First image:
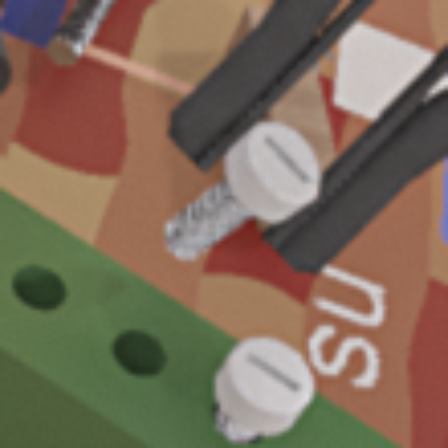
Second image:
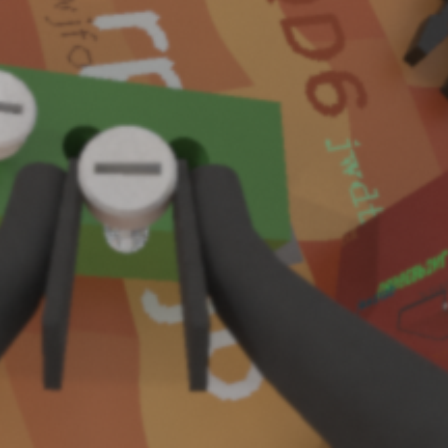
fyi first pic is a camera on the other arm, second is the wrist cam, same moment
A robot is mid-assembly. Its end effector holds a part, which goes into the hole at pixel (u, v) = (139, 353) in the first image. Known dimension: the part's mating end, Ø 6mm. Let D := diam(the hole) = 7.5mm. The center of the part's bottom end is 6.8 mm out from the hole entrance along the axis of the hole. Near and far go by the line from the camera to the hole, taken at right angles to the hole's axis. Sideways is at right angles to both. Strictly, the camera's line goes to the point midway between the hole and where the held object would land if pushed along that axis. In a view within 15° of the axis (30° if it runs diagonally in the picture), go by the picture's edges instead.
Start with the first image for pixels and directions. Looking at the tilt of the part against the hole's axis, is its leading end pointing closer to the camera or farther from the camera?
Farther
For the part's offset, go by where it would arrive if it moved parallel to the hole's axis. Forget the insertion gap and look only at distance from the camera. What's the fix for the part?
Move it toward the camera.
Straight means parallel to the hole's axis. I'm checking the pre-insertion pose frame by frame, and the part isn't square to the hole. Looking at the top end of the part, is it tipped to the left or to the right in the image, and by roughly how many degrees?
To the right, about 18°
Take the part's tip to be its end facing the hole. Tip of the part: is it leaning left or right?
Left.
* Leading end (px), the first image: [180, 240]
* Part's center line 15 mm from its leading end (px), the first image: [249, 189]
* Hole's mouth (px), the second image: [87, 148]
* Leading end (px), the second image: [126, 232]
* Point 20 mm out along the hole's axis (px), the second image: [129, 92]
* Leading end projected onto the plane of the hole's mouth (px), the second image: [112, 246]
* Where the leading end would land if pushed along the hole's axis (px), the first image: [163, 272]
